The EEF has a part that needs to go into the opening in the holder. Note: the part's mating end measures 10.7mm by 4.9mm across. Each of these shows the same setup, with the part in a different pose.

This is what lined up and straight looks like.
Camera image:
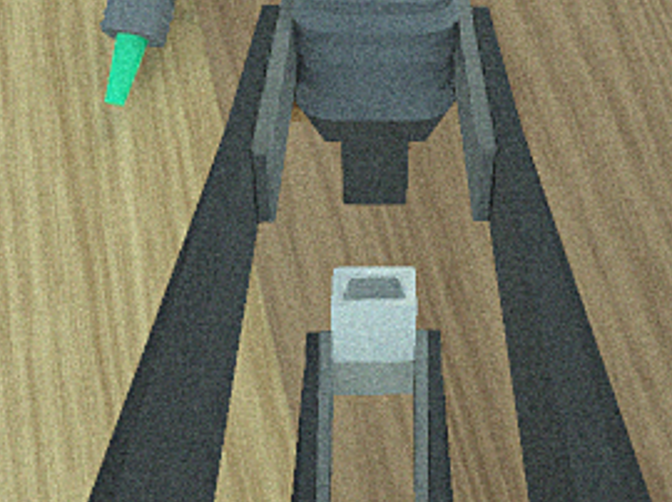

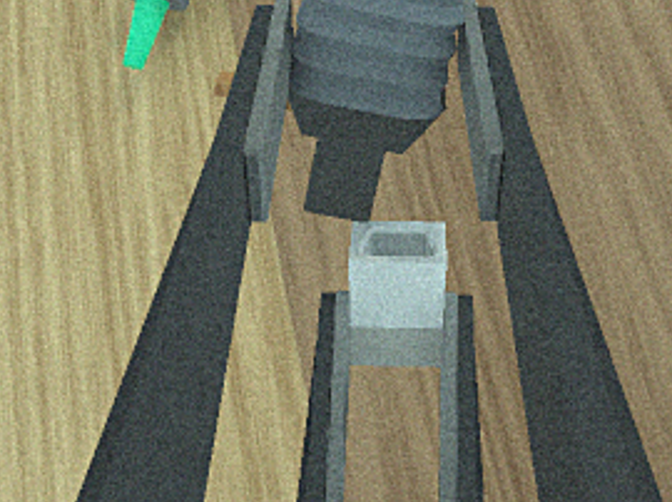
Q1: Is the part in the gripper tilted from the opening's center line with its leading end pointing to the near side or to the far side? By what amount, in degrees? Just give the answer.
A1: Near side, 9.6°
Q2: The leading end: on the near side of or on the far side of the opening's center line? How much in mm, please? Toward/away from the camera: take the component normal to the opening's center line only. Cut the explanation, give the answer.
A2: Far side, 5 mm
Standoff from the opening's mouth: 2 mm

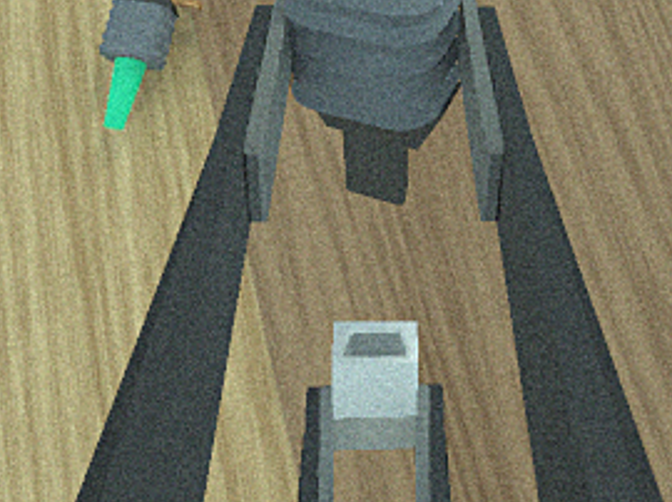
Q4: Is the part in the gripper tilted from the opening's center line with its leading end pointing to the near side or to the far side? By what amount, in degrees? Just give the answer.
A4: Far side, 3.2°
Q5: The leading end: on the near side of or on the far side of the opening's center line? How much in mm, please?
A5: Far side, 8 mm
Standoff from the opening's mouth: 28 mm

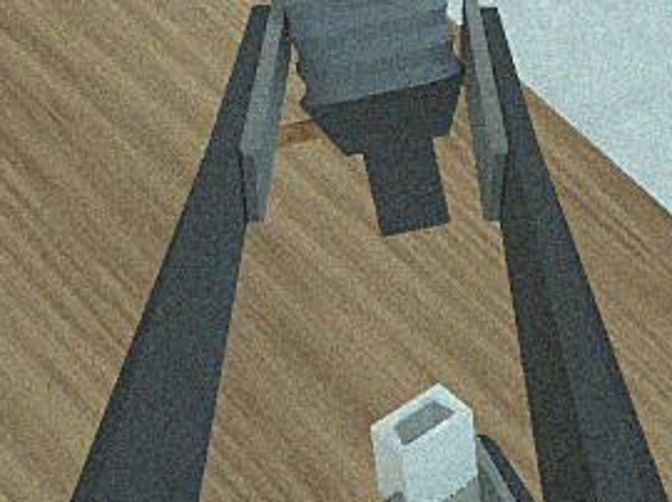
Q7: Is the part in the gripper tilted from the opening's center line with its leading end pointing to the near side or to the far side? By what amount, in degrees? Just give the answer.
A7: Near side, 12.3°
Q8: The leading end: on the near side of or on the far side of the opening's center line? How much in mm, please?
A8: Near side, 3 mm
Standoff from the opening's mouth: 40 mm

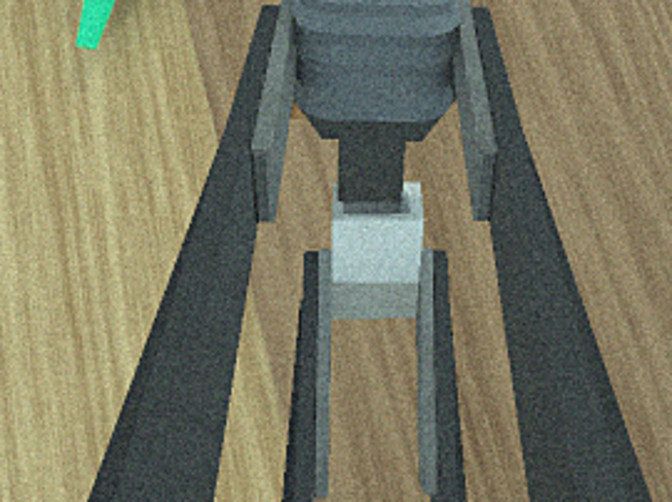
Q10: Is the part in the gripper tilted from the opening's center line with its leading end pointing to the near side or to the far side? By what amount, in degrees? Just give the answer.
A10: 0.0°
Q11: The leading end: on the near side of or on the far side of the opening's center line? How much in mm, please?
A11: 0 mm
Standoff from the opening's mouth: 1 mm

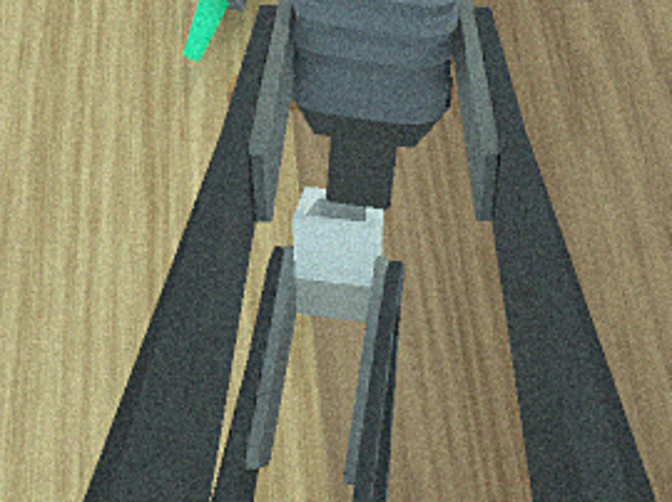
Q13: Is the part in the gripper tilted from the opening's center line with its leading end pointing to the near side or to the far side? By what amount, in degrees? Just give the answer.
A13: Far side, 0.5°
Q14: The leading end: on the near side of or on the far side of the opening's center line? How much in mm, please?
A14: Near side, 11 mm
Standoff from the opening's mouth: 12 mm

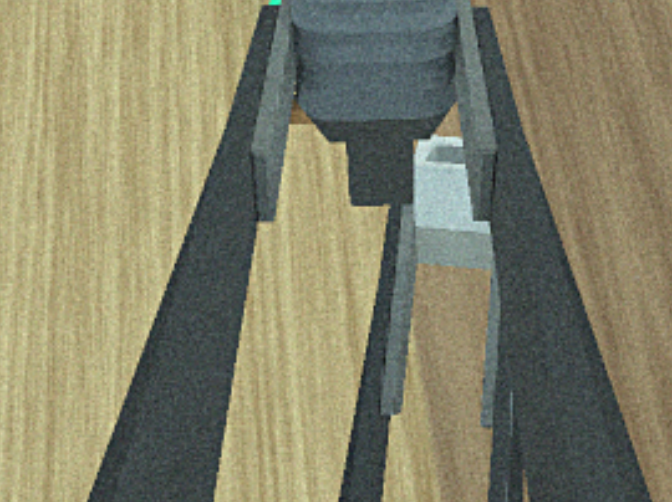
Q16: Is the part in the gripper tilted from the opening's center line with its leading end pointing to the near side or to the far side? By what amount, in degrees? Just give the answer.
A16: Far side, 0.2°
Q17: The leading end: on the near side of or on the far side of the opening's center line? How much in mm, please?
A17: Near side, 13 mm
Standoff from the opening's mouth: 2 mm

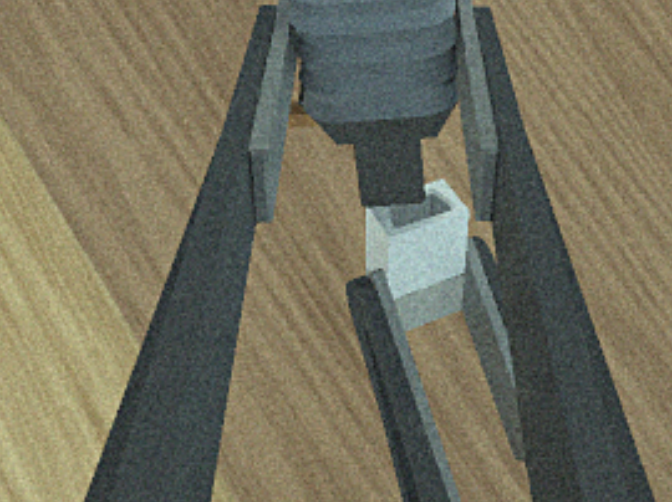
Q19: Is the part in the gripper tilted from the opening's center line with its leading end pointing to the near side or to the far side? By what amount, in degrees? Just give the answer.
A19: Near side, 0.4°
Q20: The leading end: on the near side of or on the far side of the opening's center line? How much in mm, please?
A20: 0 mm
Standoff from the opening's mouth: 2 mm
